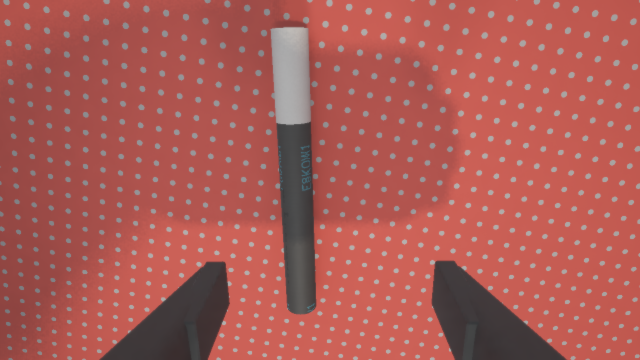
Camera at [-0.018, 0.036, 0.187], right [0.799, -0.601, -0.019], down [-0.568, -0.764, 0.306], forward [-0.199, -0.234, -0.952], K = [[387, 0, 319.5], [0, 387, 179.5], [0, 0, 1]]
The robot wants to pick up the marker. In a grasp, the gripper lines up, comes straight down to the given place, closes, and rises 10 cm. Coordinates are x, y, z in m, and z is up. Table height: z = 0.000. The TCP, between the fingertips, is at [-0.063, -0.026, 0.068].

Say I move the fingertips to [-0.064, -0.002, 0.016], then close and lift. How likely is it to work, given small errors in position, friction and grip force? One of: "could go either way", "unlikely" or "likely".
unlikely
